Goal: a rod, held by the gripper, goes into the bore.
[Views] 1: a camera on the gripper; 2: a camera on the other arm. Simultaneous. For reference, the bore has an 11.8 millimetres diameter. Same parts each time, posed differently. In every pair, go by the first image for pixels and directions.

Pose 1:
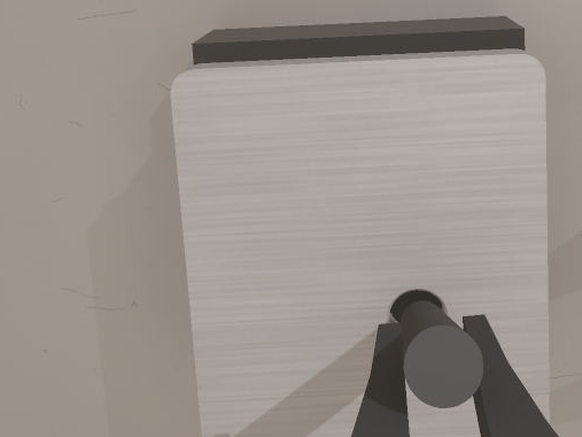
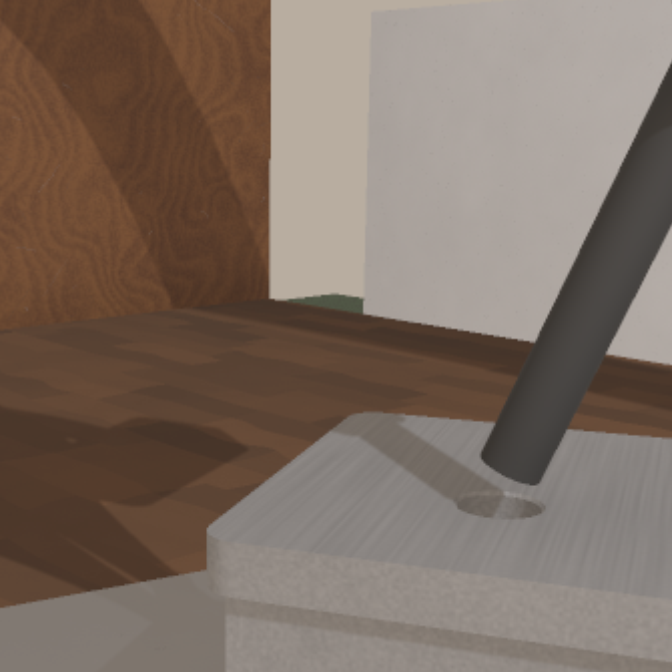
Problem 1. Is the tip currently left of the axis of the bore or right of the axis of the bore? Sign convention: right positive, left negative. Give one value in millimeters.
0.9

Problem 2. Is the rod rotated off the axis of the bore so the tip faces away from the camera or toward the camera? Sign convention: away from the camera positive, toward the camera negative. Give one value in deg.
22
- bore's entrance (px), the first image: (417, 317)

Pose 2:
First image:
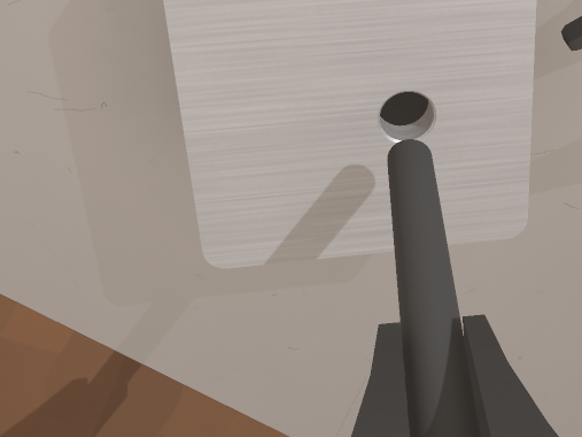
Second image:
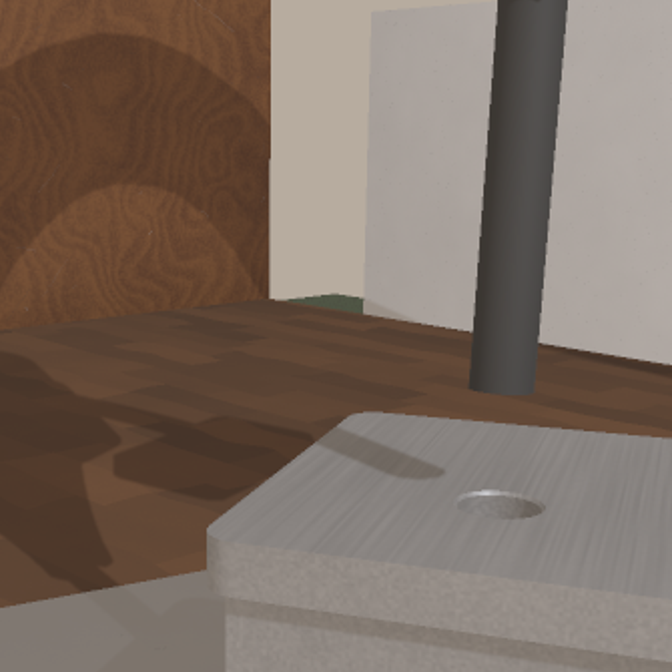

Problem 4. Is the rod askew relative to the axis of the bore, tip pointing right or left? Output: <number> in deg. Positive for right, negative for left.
4

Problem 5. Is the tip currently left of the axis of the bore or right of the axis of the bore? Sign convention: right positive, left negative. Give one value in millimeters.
-2.0

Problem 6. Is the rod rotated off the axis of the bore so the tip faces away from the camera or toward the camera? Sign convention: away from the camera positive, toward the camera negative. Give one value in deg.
2
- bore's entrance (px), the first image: (407, 117)
